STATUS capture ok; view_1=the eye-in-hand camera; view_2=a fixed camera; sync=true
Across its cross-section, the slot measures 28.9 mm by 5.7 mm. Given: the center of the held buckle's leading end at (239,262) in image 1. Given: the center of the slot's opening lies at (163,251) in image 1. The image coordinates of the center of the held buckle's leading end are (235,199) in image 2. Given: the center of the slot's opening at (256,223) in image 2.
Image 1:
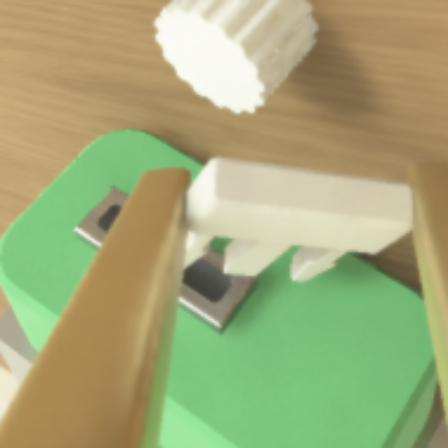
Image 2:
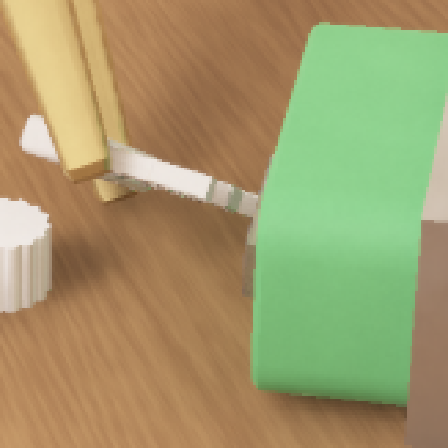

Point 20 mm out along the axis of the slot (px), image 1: (149,194)
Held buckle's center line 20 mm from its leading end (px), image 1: (273,231)
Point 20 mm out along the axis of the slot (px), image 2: (149,214)
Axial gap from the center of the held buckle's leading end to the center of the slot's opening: 6 mm
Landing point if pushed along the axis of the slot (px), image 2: (266,201)
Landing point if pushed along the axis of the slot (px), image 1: (241,278)

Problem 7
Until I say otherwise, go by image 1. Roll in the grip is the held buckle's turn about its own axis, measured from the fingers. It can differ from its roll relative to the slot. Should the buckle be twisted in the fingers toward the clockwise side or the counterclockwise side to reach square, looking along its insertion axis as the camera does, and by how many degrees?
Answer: the counterclockwise side, 2 degrees

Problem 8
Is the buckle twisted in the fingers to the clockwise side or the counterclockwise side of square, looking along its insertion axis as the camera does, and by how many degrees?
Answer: the clockwise side, 2 degrees

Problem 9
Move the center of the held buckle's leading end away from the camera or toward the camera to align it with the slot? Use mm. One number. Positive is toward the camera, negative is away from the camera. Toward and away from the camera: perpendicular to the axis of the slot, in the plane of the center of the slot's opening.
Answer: -9

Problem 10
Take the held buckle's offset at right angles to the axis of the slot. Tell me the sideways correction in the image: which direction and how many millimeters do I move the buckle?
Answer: Left, 13 mm

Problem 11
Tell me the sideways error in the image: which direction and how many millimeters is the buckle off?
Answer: Right, 13 mm

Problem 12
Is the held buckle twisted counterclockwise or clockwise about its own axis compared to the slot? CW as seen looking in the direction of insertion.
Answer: Counterclockwise

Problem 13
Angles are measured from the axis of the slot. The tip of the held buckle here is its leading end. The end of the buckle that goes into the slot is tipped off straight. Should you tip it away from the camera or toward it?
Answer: toward

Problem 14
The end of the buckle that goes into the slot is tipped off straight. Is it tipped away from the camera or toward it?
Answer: away

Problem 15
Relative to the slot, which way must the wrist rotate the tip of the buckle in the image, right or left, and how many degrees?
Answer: Right, 16 degrees

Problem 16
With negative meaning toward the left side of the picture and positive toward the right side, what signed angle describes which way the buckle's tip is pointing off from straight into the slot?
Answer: -16°

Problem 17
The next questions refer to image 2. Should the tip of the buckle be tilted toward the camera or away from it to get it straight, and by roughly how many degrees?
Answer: Away from the camera, 21°
